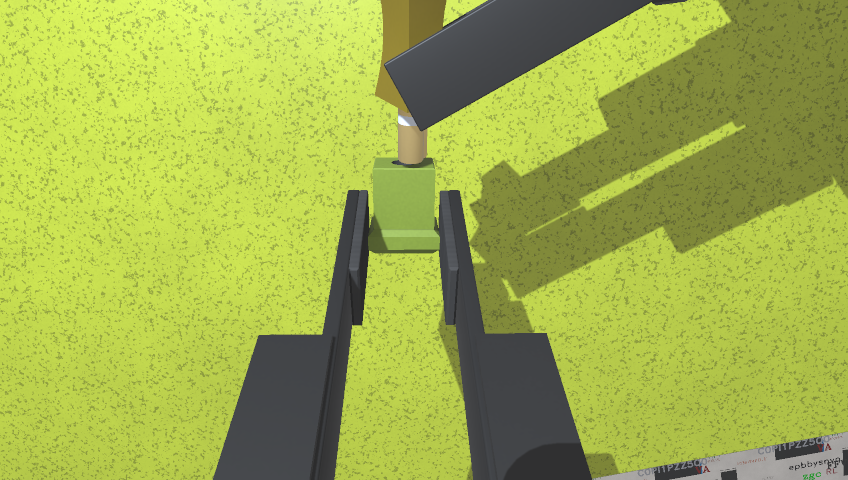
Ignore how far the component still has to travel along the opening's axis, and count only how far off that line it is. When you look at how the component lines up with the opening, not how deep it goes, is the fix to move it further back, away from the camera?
Yes

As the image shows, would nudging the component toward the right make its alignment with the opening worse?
Yes

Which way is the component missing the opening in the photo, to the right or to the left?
It's missing it to the right.

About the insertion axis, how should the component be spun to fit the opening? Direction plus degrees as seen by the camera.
CW 30°

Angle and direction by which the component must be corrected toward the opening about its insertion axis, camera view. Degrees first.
30° clockwise

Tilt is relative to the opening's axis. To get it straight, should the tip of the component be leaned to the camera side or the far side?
Lean it 11° to the camera side.
